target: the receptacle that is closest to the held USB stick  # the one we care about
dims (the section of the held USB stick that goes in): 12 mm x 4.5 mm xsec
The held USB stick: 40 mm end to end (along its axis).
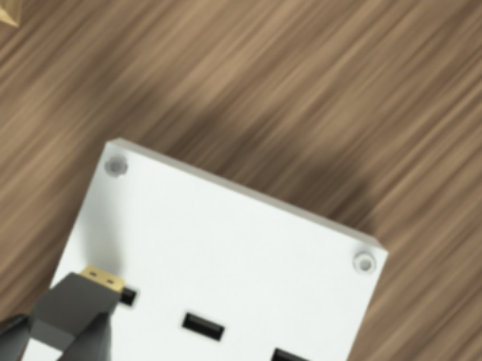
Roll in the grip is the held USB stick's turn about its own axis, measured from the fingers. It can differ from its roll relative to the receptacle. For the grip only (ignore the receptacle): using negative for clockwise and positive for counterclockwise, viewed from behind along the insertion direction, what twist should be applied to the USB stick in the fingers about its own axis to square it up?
24°
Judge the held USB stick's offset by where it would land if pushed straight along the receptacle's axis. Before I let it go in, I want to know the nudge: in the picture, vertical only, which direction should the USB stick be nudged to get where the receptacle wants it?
Down
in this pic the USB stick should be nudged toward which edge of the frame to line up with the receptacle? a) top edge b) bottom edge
b
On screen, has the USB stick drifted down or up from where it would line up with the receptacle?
Up
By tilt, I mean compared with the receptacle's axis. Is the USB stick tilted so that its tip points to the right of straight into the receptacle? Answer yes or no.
yes
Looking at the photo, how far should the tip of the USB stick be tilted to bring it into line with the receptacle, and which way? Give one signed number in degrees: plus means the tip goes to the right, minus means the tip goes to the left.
-2°
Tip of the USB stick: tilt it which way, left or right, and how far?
2° to the left
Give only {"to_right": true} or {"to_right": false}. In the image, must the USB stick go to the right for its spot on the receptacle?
{"to_right": true}
